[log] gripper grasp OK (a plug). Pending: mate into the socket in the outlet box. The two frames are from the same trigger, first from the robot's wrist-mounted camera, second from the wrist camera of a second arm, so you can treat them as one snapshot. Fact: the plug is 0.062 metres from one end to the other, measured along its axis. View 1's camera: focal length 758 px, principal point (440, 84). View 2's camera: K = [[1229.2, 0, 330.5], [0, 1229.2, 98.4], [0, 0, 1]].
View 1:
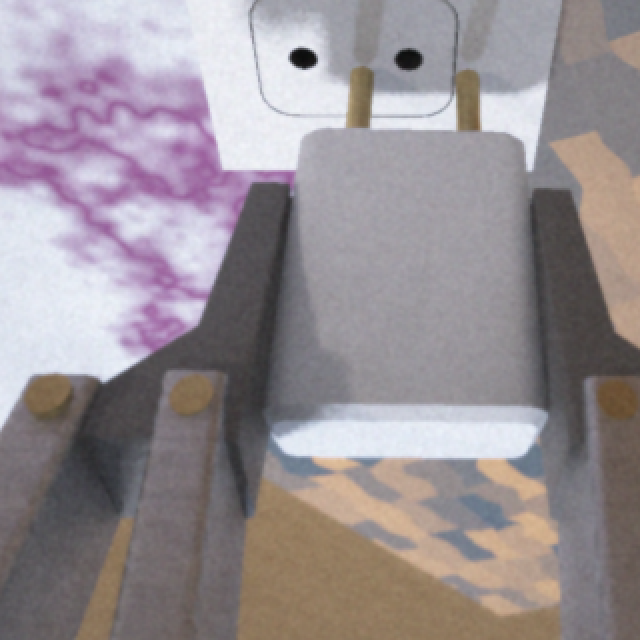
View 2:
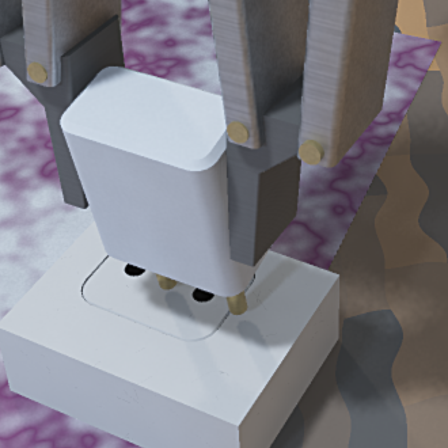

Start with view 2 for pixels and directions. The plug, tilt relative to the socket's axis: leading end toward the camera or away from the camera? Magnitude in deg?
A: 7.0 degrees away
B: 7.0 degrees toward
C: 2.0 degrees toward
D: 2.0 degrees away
A
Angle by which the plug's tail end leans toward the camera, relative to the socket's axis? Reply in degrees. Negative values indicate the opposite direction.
7.0
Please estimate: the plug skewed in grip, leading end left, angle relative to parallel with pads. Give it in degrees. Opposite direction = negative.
0.0
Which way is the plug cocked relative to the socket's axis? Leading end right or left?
right
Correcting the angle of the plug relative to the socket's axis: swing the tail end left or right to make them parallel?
right
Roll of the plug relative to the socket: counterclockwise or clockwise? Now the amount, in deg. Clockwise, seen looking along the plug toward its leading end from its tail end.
0.0 degrees
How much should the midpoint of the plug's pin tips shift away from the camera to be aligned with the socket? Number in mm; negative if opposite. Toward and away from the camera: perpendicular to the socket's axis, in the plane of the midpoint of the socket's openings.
8
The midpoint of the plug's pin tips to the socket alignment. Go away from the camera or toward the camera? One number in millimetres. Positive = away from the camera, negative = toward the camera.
8
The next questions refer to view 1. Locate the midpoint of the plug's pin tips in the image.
(415, 73)
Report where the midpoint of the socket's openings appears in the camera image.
(356, 59)
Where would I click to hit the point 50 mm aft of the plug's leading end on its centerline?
(407, 347)
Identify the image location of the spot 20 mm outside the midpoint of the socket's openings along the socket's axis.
(349, 138)
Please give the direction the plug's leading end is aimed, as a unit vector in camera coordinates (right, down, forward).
[0.00, -0.77, 0.63]
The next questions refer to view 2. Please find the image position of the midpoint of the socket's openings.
(168, 281)
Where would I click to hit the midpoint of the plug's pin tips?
(203, 295)
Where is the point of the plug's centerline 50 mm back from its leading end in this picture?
(163, 152)
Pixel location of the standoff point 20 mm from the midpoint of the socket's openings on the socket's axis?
(162, 219)
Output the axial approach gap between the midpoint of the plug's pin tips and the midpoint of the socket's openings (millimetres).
2 mm
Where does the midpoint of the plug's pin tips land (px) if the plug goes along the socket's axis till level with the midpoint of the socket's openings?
(203, 300)
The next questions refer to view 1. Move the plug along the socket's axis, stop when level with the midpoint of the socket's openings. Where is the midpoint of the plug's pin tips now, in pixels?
(415, 67)
